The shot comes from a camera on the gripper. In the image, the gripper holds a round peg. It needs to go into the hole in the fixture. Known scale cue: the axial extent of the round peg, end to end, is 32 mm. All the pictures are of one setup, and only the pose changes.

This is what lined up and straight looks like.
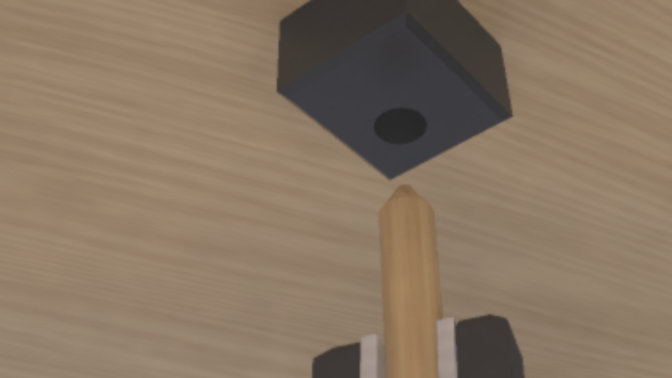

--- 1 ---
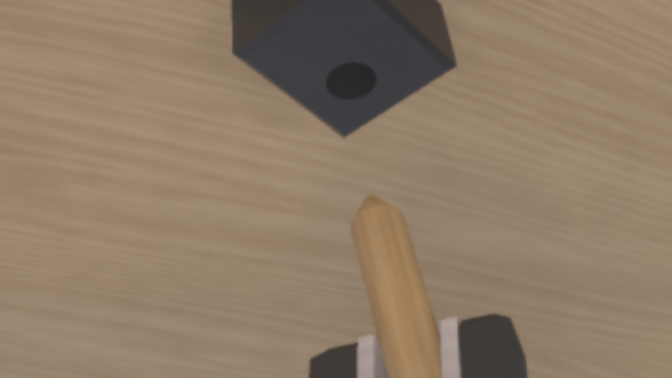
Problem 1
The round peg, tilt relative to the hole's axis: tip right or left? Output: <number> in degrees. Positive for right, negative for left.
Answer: -5

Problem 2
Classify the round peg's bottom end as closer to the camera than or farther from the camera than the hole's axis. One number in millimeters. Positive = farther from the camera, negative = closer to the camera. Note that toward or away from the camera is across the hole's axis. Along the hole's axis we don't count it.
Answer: 1.2
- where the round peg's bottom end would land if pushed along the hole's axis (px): [354, 86]
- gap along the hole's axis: 23.6 mm

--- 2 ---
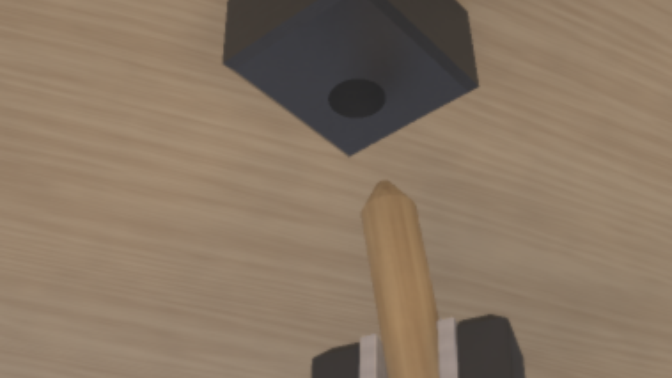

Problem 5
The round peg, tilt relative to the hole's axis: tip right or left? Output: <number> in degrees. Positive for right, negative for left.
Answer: -6

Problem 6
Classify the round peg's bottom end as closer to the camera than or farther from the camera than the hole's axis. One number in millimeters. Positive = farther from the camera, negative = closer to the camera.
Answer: 8.5
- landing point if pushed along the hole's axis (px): [380, 138]
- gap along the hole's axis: 8.4 mm

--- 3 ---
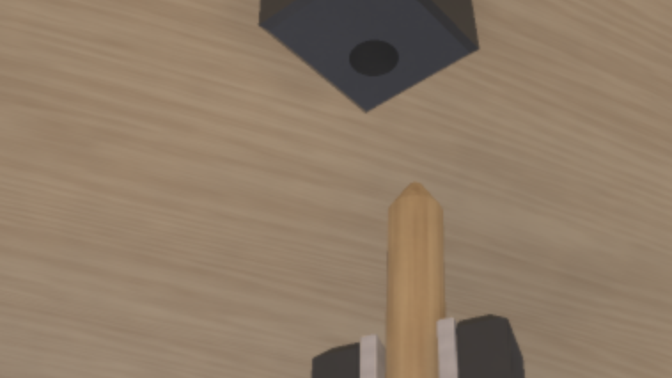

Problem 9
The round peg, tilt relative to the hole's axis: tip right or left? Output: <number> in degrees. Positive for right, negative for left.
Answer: 3

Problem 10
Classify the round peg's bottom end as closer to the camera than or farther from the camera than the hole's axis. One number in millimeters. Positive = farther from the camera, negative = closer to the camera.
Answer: -0.9
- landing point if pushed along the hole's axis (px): [404, 52]
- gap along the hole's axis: 27.6 mm

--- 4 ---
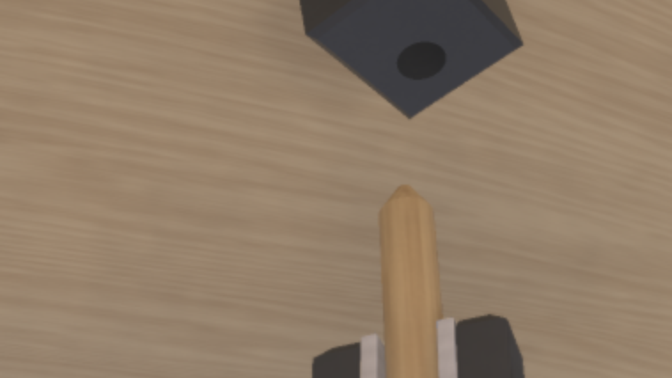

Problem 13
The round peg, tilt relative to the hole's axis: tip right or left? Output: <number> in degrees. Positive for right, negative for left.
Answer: 7
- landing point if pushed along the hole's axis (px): [376, 71]
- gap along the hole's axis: 25.0 mm

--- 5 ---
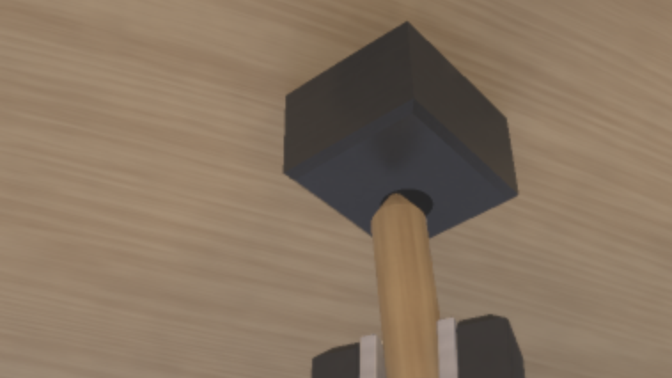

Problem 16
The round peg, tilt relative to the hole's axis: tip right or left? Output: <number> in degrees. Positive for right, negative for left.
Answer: -3

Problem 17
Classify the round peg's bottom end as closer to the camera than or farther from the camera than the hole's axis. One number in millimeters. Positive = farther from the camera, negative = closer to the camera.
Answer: -5.4
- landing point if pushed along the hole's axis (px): [394, 182]
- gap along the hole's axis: 3.0 mm

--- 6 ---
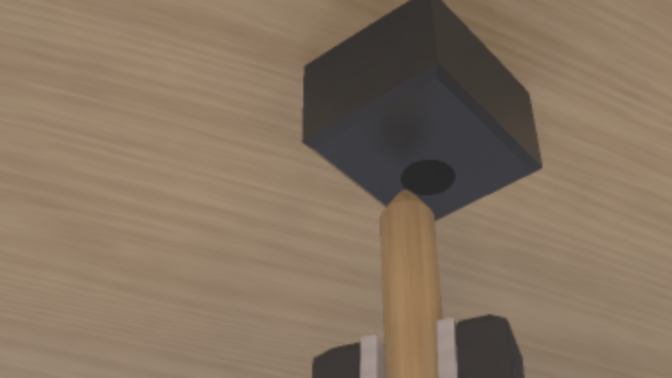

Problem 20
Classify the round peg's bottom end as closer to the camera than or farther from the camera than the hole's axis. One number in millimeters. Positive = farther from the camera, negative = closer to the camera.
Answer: -0.9
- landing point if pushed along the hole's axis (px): [404, 175]
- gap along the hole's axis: 3.7 mm
